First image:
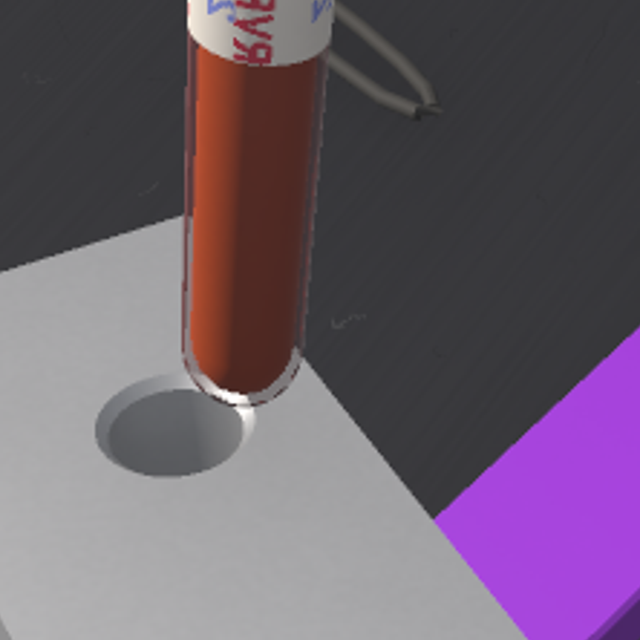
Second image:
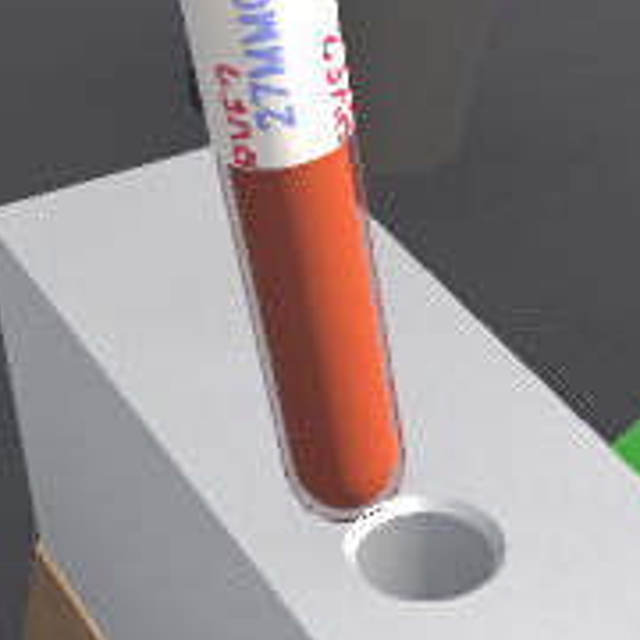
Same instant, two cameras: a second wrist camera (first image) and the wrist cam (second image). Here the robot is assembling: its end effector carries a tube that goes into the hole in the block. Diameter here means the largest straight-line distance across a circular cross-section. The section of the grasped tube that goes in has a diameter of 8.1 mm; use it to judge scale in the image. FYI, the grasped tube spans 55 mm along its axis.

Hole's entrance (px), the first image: (174, 423)
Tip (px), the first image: (239, 392)
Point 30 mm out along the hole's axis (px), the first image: (112, 17)
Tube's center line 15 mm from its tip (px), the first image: (249, 204)
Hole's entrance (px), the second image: (424, 547)
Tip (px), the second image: (353, 508)
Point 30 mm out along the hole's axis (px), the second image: (432, 133)
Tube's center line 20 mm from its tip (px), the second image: (303, 242)
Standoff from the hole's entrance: 3.1 mm
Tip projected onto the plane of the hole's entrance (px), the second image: (354, 543)
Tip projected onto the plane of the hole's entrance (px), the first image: (243, 426)

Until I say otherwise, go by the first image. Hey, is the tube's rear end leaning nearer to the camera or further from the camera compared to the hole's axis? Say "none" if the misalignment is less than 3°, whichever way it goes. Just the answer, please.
none

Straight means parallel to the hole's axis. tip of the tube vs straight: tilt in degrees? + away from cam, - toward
+2.2°

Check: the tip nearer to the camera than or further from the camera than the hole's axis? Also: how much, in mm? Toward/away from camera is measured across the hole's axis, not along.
1.2 mm nearer

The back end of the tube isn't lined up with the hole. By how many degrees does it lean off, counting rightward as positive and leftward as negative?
+7.5°

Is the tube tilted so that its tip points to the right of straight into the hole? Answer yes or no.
no

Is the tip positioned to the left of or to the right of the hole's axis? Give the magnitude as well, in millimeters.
4.7 mm right

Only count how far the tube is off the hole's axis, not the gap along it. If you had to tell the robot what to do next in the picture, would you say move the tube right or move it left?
I'd say move it left.
